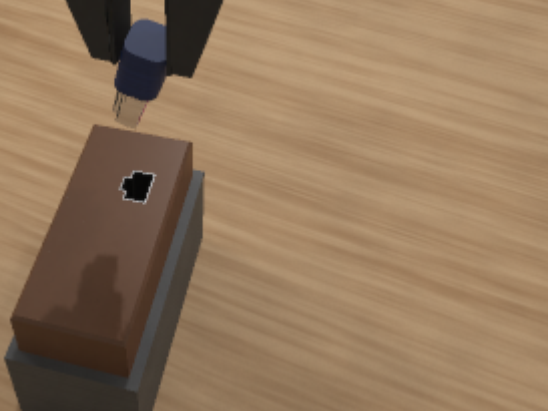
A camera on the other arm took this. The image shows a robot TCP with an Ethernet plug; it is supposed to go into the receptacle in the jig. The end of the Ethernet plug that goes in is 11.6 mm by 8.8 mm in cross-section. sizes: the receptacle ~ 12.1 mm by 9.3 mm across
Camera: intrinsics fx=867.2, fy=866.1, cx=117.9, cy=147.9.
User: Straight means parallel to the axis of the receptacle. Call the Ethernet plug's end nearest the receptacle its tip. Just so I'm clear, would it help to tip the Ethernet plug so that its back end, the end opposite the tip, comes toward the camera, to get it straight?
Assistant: No
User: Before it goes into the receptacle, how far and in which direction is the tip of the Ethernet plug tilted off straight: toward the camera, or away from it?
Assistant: 4° away from the camera
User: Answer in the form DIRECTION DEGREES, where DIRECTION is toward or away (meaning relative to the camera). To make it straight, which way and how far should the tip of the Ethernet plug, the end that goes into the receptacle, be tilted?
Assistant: toward 4
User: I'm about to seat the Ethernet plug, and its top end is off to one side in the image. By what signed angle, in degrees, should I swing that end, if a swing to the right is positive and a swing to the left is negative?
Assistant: -12°
